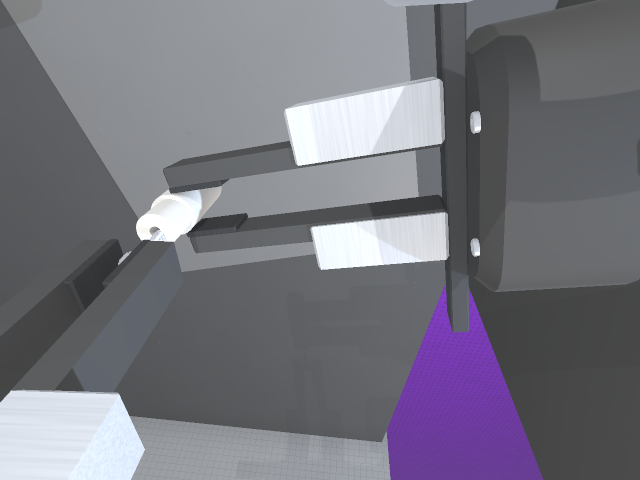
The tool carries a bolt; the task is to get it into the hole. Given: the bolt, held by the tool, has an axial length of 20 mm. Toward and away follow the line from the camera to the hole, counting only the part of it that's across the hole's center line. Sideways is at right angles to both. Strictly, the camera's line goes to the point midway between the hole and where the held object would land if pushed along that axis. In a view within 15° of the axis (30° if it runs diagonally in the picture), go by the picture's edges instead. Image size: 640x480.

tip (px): x=160, y=234
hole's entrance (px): x=155, y=232
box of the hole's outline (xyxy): [149, 226, 161, 237]
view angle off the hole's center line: 37.6°
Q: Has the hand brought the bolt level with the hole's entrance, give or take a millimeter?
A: yes
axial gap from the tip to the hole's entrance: 0.2 mm
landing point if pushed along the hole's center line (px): x=160, y=233
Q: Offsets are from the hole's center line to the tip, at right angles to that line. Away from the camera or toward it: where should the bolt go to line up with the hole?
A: Away from it
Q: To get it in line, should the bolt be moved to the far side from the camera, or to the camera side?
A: To the far side from the camera, 0.7 mm.
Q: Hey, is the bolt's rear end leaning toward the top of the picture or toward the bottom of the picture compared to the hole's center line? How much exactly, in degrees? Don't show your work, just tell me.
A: 2.4° down
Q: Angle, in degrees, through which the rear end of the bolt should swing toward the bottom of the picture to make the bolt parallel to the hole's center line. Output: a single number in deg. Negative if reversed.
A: -2.4
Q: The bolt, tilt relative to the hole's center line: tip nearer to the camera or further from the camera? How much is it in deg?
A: 2.5° further
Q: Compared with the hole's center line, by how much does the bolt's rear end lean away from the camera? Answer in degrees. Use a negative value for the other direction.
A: -2.5
